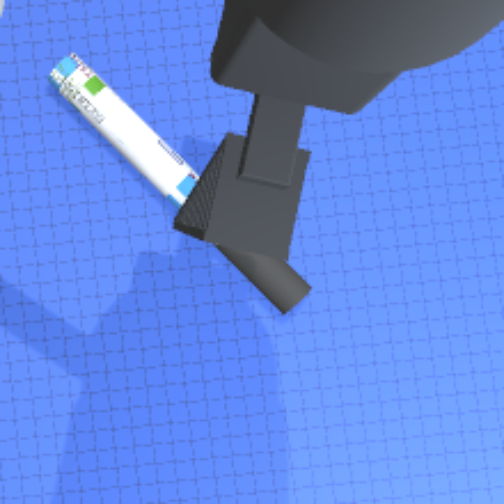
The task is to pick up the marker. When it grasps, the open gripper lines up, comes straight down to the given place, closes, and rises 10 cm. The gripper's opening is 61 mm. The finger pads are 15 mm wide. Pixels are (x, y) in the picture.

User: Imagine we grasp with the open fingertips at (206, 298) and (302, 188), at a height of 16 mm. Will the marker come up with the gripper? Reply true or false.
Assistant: false
